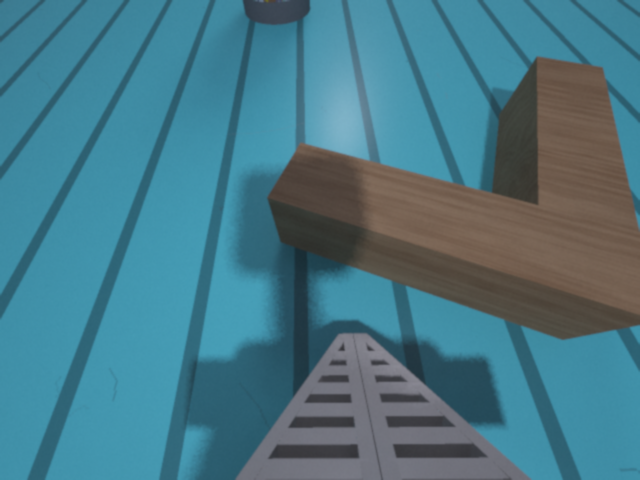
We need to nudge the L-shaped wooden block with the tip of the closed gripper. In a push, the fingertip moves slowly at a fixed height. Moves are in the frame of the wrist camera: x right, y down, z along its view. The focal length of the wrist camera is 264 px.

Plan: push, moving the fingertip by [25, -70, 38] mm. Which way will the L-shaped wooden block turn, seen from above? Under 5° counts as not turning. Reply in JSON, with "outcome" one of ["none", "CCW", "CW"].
{"outcome": "CW"}
